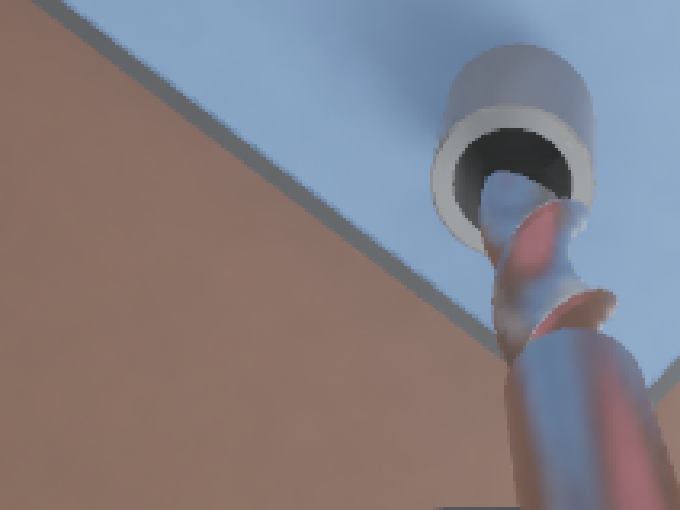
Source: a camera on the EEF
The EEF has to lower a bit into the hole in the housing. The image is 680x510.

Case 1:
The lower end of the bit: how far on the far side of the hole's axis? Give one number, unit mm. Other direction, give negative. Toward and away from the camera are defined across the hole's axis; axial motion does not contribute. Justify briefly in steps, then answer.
Leading end at [531, 206], hole at [512, 184]
Gap along the axis ≈ 11.2 mm
Pushed straight in, it lands at [533, 173]
Its miss has a component of 13.1 px toward the camera
Scale that way ≈ 8.6 px/mm
Offset = 13.1 / 8.6 = 1.5 mm
=> -1.5

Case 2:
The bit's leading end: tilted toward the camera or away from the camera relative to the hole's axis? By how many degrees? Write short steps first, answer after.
If it were straight, the bit would be seen about 19° from end-on
It's seen about 16° from end-on
Its tail end leans 19 - 16 = 3° toward the camera, so its leading end points away from the camera
=> Away, 3°

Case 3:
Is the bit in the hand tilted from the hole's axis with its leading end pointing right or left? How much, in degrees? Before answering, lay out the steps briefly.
Leading end at [531, 206]
50 mm back along its center line: [570, 375]
If it were straight, that would be at [517, 406]
The difference has a component of 49.9 px right
At about 12.43 px/mm, that's 49.9 / 12.43 = 4.0 mm
Its tail end leans asin(4.0 / 50) = 5° that way, so its leading end points left
=> Left, 5°

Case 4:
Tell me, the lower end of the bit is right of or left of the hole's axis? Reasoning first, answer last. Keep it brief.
Leading end at [531, 206], hole at [512, 184]
Gap along the axis ≈ 11.2 mm
Pushed straight in, it lands at [533, 173]
Its miss has a component of 19.8 px right
Scale that way ≈ 9.15 px/mm
Offset = 19.8 / 9.15 = 2.2 mm
=> Right
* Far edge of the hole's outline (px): [508, 239]
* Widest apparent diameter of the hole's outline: 120 px
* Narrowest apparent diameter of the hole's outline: 112 px
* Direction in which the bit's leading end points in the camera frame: [-0.19, -0.31, 0.93]
